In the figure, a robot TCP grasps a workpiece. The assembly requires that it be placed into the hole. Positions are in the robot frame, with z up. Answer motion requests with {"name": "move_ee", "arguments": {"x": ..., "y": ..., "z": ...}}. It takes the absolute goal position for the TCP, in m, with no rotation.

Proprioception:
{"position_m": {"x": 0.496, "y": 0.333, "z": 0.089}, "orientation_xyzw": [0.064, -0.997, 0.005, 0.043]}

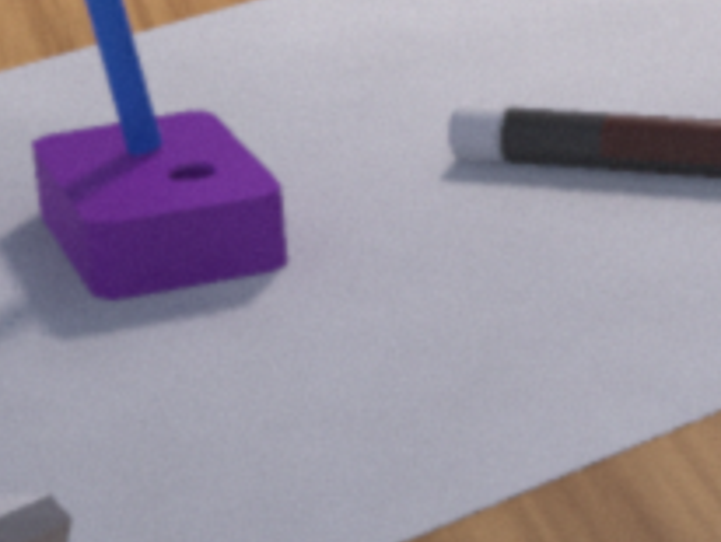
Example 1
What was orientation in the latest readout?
[0.064, -0.997, 0.005, 0.043]
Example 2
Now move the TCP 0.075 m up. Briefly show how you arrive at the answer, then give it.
Now at {"x": 0.496, "y": 0.333, "z": 0.089}
Move by {"x": 0.000, "y": 0.000, "z": 0.075}
x: 0.496 + 0.000 = 0.496
y: 0.333 + 0.000 = 0.333
z: 0.089 + 0.075 = 0.164
So: {"name": "move_ee", "arguments": {"x": 0.496, "y": 0.333, "z": 0.164}}
